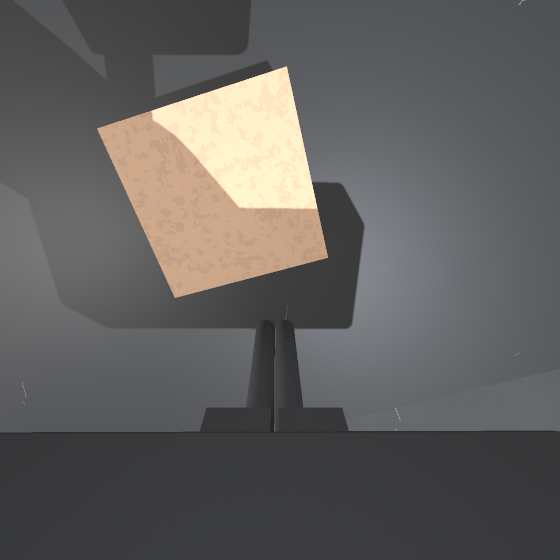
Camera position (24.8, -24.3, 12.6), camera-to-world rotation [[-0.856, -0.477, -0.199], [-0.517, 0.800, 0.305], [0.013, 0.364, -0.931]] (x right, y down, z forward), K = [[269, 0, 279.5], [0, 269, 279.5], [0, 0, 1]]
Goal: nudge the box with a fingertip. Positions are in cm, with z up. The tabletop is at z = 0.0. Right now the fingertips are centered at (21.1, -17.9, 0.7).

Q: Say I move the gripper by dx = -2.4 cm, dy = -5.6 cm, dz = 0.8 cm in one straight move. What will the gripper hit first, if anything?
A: Nothing

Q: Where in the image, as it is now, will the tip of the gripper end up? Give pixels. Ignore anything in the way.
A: (387, 267)
